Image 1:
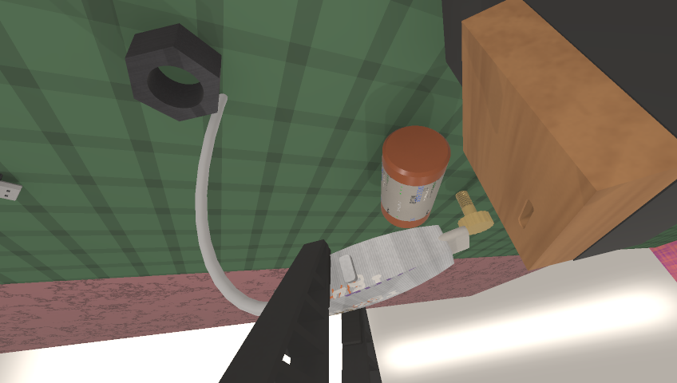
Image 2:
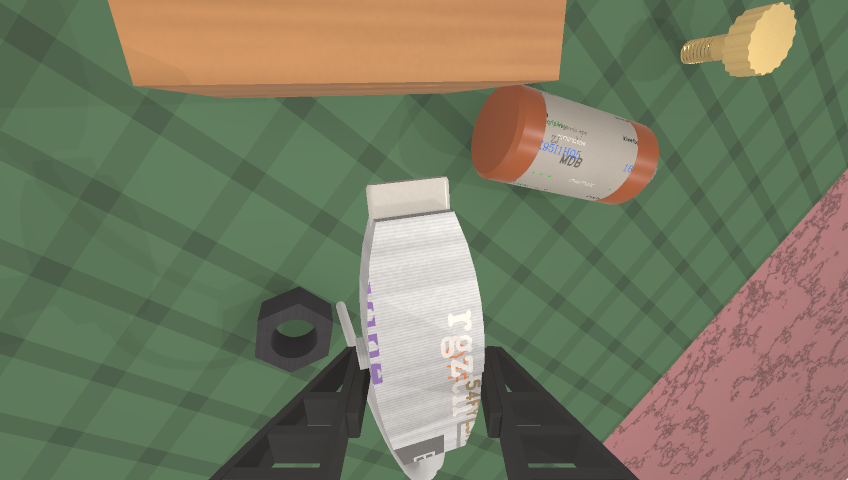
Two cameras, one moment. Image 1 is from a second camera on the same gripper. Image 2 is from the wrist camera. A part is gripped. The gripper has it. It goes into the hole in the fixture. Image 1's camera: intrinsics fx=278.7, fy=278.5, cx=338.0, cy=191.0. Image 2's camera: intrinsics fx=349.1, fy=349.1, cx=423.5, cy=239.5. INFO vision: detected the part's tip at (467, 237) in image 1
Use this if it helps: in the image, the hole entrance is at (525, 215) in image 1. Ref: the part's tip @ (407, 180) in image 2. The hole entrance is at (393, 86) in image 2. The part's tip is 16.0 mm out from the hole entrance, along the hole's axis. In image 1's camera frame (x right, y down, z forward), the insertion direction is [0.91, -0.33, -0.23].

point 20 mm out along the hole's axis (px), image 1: (451, 236)
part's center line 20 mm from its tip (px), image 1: (402, 261)
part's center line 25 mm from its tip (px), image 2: (418, 302)
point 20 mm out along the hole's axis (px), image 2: (399, 200)
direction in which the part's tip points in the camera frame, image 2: [-0.07, -0.96, -0.29]
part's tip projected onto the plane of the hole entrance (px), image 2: (403, 85)
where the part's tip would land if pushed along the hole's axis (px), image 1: (526, 220)
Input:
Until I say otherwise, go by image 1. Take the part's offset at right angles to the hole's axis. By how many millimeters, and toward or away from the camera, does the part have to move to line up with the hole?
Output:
1.1 mm toward the camera.
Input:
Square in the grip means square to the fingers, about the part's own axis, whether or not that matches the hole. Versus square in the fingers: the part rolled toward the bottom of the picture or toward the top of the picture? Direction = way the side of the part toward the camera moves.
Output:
down
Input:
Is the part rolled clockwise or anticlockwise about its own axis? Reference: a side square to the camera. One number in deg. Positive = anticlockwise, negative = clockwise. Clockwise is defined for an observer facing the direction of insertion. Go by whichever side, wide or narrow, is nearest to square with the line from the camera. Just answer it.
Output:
16
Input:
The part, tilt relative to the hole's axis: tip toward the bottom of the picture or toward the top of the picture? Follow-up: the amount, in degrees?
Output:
5° up
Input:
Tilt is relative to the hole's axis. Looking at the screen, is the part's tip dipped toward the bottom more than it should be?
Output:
No
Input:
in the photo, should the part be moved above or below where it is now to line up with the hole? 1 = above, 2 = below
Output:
1
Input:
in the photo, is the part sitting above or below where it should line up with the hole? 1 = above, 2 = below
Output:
2
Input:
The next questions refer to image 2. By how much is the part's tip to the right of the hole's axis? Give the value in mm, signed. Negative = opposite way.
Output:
1.7
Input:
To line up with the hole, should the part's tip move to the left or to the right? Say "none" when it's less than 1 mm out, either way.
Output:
left
